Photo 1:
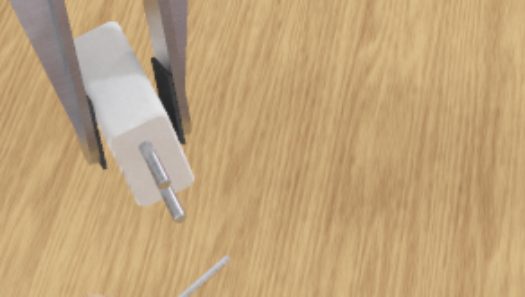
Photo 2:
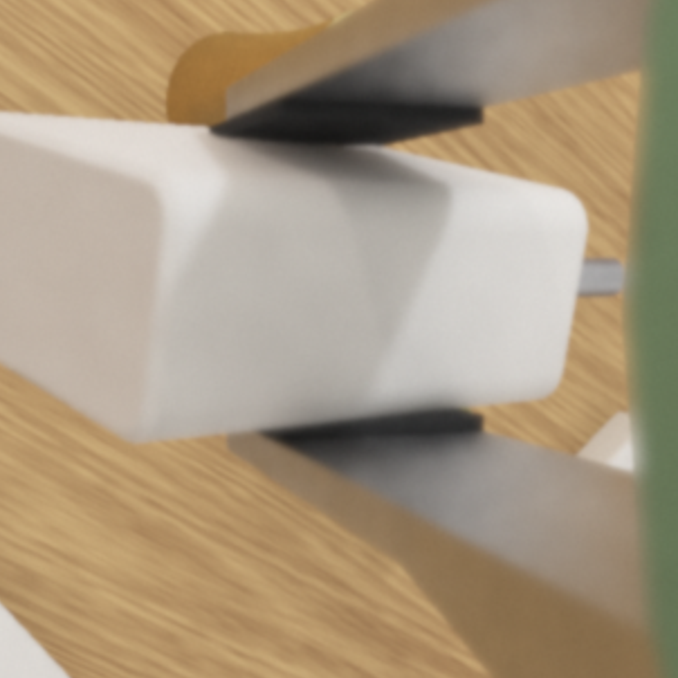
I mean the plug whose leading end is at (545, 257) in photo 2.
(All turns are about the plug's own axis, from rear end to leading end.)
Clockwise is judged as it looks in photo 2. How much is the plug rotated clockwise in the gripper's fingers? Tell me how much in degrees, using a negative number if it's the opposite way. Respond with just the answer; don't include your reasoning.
12.6

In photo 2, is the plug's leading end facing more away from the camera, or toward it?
Away

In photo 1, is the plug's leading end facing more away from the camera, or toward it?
Toward

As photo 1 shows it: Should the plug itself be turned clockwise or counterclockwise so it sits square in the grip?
Clockwise

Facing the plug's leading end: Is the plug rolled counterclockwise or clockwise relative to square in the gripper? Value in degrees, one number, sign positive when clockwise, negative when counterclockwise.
-12.6
